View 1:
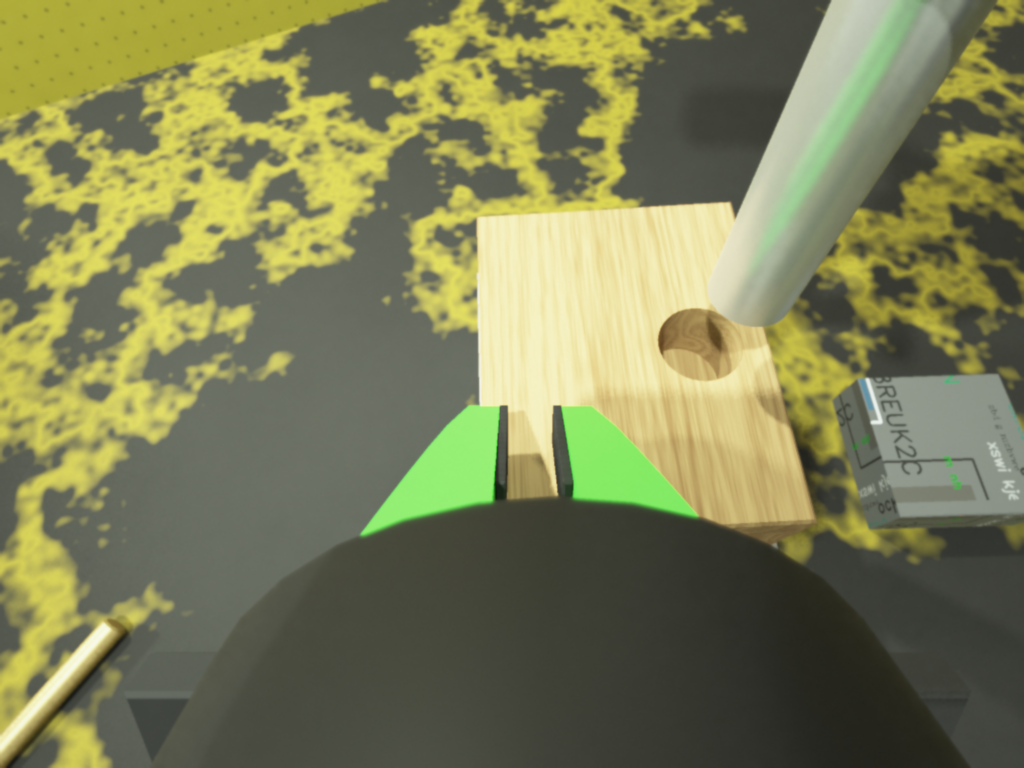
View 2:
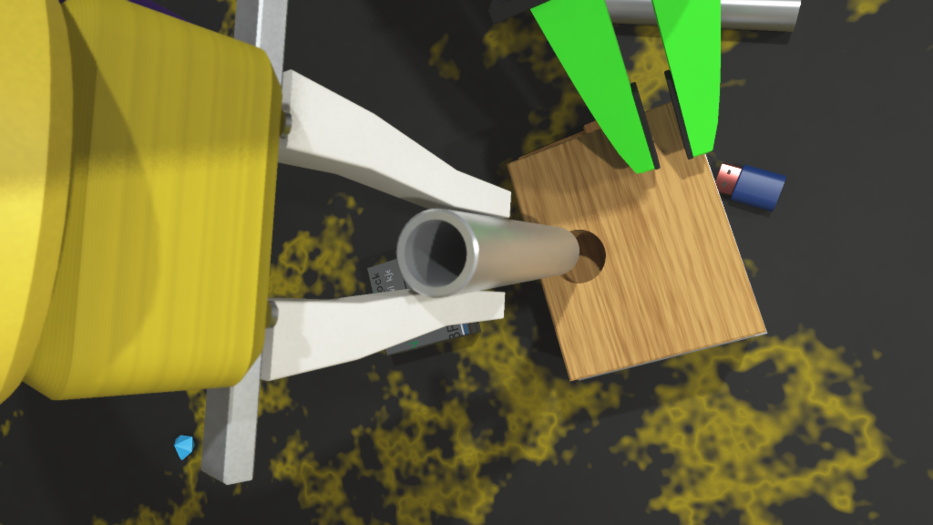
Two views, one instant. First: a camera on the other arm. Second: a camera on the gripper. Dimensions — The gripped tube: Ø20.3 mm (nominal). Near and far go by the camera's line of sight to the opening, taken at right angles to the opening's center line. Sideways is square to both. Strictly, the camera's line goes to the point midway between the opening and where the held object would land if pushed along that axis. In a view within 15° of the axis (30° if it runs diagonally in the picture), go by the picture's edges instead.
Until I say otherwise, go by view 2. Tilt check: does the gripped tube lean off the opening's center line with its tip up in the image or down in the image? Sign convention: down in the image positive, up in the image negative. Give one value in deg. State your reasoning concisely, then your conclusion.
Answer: Tip at (555, 251)
50 mm back along its center line: (523, 251)
If it were straight, that would be at (524, 239)
The difference has a component of 12.2 px down in the image
At about 2.92 px/mm, that's 12.2 / 2.92 = 4.2 mm
Its rear end leans asin(4.2 / 50) = 5° that way, so its tip points up in the image
So: -5

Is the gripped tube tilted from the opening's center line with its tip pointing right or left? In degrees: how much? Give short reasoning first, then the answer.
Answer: Tip at (555, 251)
50 mm back along its center line: (523, 251)
If it were straight, that would be at (524, 239)
The difference has a component of 1.2 px left
At about 2.85 px/mm, that's 1.2 / 2.85 = 0.4 mm
Its rear end leans asin(0.4 / 50) = 0° that way
So: 0°
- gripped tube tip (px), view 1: (748, 293)
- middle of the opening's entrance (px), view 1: (700, 343)
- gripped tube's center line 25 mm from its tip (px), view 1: (790, 217)
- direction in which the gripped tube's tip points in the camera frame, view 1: [0.00, 0.49, 0.87]
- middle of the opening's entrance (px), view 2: (578, 256)
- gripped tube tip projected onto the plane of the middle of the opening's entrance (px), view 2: (567, 255)
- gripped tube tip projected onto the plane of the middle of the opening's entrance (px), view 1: (717, 347)
